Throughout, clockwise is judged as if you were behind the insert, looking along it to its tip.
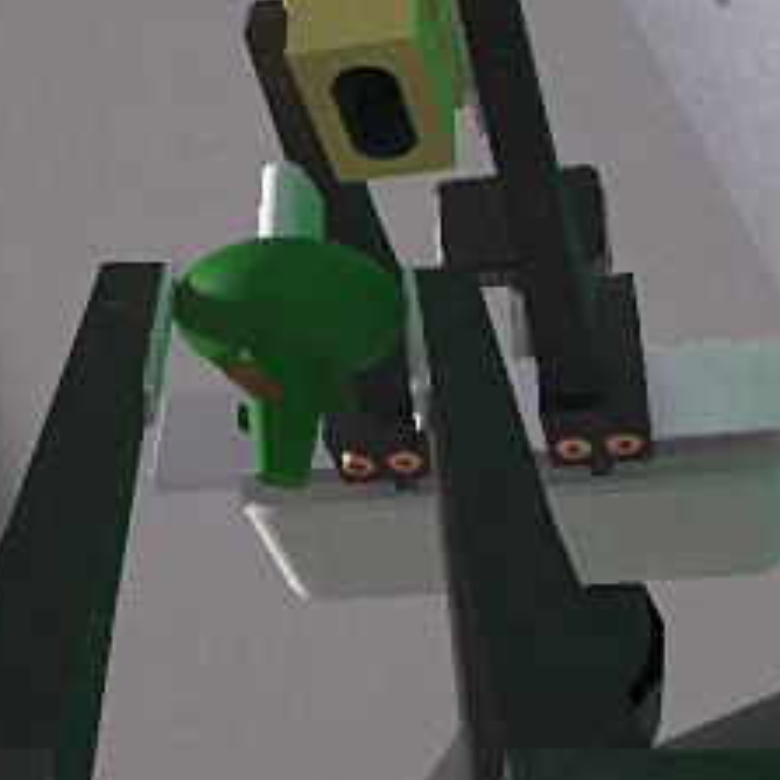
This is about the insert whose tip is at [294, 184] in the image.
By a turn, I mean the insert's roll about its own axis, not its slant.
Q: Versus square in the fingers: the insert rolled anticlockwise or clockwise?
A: anticlockwise
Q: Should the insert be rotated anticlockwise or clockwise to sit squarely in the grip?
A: clockwise
